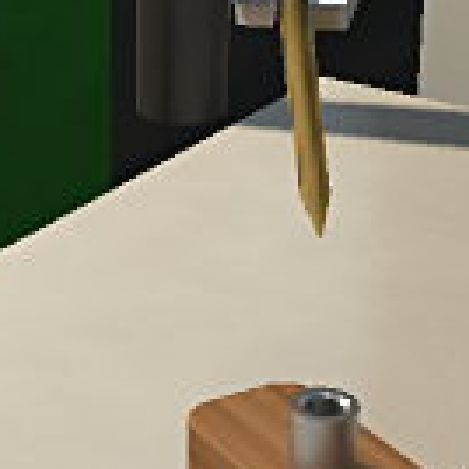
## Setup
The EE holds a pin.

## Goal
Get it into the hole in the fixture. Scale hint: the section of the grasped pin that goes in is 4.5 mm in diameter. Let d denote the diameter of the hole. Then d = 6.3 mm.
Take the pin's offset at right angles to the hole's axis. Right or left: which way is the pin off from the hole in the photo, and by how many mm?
Left, 1.8 mm

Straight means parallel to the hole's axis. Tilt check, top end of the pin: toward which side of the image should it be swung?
Right
